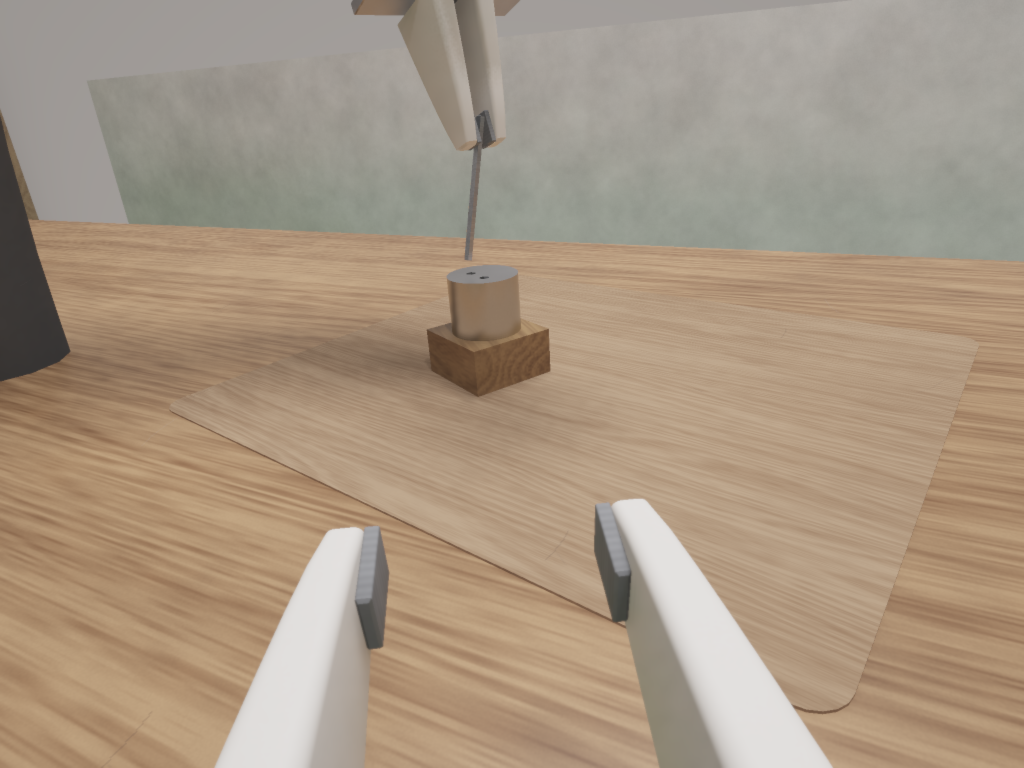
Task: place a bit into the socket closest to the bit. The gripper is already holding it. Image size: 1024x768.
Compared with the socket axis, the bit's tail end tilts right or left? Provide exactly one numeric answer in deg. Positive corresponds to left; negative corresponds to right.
-10

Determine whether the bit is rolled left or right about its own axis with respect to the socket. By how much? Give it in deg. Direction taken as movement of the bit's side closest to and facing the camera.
Can't tell exactly from this view: somewhere between 23° left and 30° right. A closer look or another angle would help.

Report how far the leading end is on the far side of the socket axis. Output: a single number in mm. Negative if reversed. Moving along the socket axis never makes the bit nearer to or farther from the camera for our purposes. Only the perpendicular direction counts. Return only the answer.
4

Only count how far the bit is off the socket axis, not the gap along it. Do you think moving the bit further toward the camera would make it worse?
No

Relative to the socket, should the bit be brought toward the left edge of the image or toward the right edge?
It should be brought toward the right edge.

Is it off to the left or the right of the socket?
left

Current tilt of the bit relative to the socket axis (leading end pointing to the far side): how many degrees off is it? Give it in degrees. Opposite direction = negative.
-6

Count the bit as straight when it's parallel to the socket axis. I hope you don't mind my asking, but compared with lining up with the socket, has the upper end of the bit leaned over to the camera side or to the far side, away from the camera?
Far side

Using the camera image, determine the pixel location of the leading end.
[468, 260]

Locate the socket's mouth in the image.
[470, 273]

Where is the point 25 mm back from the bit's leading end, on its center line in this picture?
[472, 210]

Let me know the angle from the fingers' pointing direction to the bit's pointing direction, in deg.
24

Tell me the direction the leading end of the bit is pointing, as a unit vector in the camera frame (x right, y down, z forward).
[-0.11, 0.95, 0.29]

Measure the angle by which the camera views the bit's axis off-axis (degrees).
83

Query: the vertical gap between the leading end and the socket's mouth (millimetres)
6

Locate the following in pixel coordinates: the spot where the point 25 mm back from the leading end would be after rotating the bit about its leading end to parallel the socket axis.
[463, 210]

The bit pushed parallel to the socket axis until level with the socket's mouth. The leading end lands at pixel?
[469, 271]

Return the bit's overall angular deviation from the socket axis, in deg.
12
